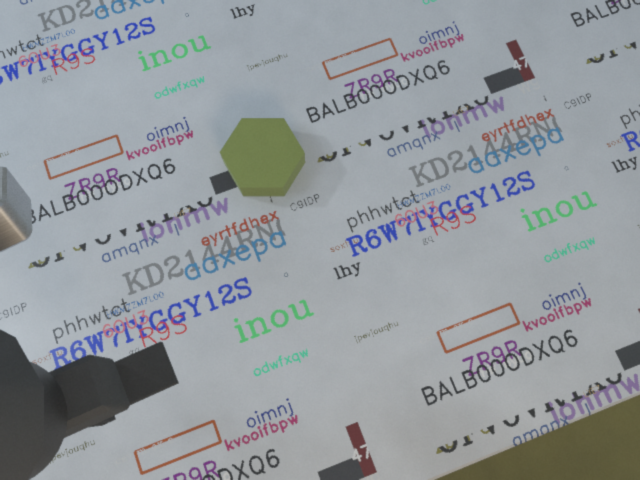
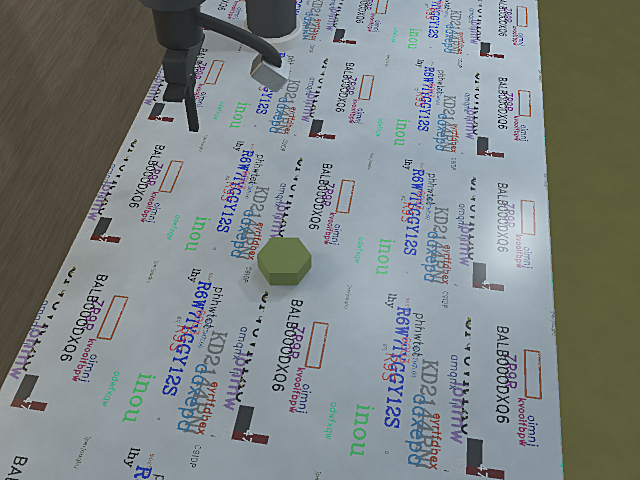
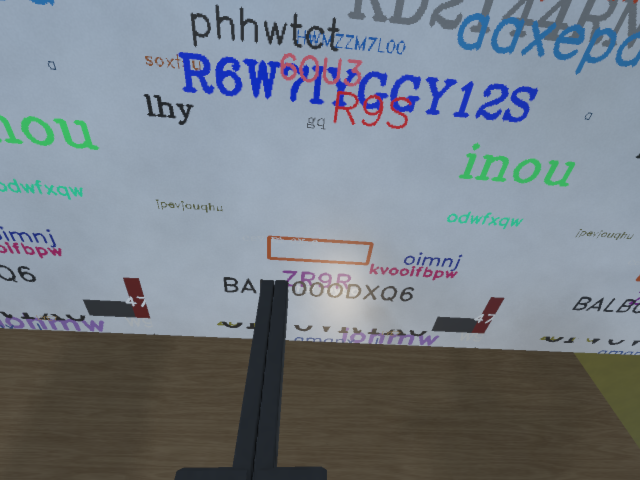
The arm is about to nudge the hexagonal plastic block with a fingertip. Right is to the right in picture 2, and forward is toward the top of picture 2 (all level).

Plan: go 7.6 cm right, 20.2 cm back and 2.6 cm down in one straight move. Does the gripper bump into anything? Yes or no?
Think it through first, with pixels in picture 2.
Path of the gripper's tip: [194, 129] to [249, 275]
Height above the table: 6.3 cm to 3.6 cm
Nothing is in the way.
Answer: No
